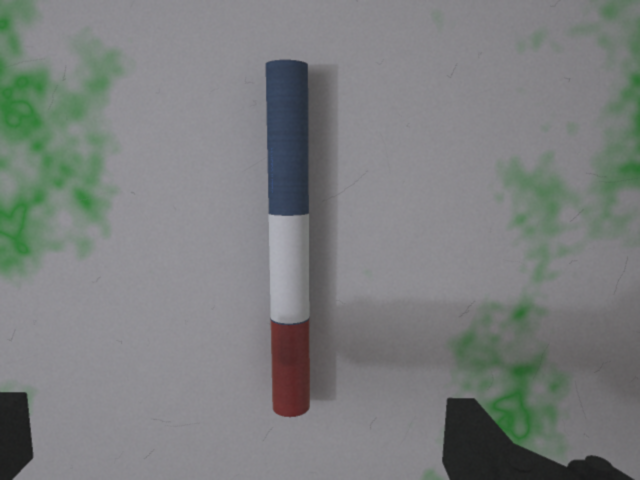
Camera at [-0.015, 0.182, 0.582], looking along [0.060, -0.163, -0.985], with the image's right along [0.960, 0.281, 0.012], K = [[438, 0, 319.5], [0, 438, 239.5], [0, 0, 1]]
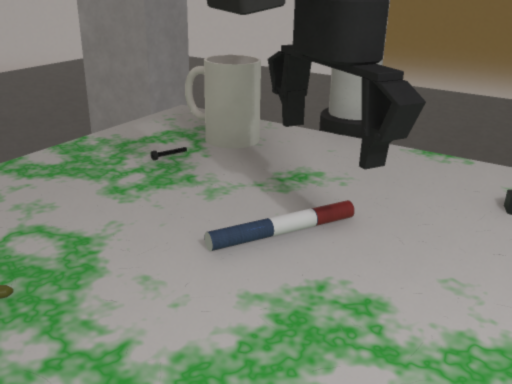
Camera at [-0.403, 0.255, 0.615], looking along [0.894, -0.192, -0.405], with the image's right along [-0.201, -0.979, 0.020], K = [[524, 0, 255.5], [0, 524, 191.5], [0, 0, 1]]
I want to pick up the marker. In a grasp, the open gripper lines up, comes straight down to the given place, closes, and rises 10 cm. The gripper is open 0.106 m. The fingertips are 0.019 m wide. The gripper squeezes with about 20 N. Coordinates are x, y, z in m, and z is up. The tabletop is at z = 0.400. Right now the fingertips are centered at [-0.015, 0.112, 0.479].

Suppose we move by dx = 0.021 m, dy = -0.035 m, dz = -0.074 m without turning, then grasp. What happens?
It's held firmly, and lifts cleanly.

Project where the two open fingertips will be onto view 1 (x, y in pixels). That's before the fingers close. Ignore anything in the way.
[173, 408] and [415, 411]
